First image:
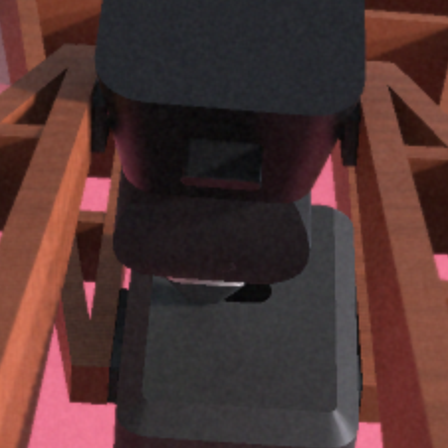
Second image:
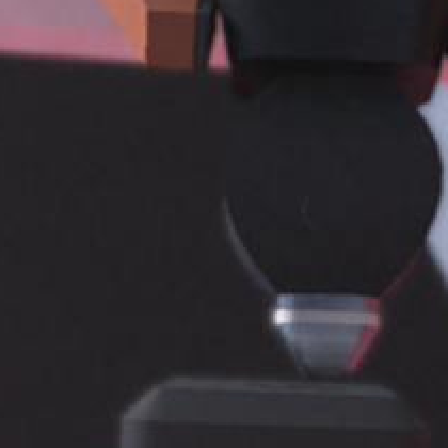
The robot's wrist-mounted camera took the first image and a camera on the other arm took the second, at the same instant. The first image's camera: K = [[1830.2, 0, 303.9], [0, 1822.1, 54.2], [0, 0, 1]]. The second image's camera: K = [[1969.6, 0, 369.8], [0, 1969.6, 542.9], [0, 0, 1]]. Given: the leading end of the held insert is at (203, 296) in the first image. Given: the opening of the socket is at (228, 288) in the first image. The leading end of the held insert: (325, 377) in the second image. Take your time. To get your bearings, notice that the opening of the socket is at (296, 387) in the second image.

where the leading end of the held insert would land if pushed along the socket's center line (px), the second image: (325, 387)
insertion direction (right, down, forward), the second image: [-0.04, 0.99, 0.11]
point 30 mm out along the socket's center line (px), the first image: (253, 47)
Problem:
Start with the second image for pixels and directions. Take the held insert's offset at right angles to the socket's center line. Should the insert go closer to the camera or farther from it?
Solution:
Closer
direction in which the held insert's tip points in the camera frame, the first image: [-0.10, 0.69, 0.71]
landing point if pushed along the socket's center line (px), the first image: (203, 302)
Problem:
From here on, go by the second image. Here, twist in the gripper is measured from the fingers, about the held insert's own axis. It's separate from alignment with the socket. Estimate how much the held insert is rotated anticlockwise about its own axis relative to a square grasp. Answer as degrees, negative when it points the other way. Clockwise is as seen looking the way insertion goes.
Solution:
0
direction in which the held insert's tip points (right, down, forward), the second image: [-0.03, 1.00, -0.03]
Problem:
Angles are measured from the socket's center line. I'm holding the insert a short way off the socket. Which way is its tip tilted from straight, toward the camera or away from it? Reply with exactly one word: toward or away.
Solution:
toward
